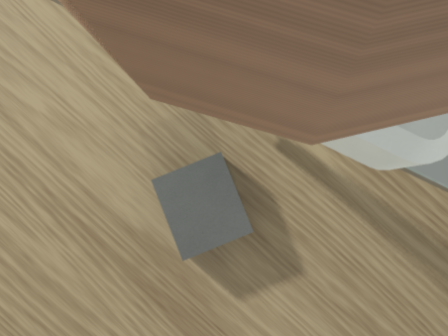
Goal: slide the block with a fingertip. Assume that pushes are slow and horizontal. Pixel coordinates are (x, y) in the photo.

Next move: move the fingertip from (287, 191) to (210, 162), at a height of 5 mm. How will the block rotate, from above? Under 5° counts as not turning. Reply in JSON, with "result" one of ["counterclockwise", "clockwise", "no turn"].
{"result": "counterclockwise"}

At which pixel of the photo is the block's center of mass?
(203, 205)

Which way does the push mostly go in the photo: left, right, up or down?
left
